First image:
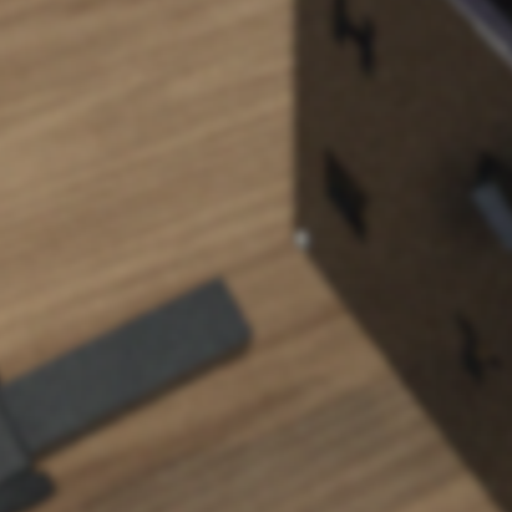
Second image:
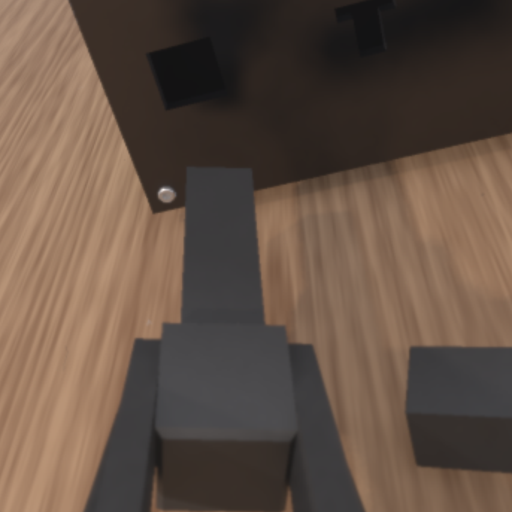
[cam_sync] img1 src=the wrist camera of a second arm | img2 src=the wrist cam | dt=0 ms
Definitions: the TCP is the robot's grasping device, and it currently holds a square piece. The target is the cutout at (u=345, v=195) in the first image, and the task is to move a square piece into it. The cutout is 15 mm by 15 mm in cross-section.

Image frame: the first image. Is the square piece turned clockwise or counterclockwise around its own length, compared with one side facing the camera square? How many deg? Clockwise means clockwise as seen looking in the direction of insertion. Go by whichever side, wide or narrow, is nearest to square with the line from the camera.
Unclear from this view: somewhere between 7.0° clockwise and 27.0° counterclockwise. A closer look or another angle would help.
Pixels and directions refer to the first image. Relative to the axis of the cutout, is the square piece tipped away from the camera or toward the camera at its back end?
Away
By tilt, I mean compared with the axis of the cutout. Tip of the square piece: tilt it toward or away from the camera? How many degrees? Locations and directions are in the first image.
Away, 1.6°
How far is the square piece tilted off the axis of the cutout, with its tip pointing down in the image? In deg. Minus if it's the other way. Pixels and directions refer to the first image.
-1.3
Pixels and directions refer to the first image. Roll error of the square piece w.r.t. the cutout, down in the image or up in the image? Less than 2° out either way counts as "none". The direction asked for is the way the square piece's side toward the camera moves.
Down
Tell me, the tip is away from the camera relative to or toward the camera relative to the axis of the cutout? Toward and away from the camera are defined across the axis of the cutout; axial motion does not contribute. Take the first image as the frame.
Away
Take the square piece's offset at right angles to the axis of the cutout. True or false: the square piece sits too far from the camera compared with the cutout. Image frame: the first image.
True
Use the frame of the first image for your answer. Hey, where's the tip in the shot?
[235, 314]
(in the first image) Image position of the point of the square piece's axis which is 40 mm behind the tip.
[41, 414]
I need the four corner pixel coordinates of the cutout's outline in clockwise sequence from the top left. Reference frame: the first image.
[324, 142], [368, 196], [365, 247], [323, 194]
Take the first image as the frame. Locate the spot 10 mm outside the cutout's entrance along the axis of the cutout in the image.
[299, 216]
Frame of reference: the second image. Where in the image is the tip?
[218, 193]
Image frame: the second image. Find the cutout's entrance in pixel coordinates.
[187, 74]
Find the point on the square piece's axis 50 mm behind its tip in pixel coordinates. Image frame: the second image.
[221, 384]
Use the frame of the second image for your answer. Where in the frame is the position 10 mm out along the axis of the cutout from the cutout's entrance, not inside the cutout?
[185, 94]
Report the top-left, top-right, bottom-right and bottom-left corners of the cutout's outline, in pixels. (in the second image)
[145, 53], [209, 36], [227, 95], [165, 110]
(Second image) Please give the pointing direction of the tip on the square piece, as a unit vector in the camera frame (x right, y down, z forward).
[0.01, -0.56, 0.83]
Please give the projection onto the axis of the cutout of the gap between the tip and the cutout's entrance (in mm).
25.6 mm
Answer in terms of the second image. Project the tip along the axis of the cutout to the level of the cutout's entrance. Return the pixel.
[218, 133]
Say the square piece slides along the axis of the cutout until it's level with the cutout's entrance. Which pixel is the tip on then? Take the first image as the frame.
[350, 258]
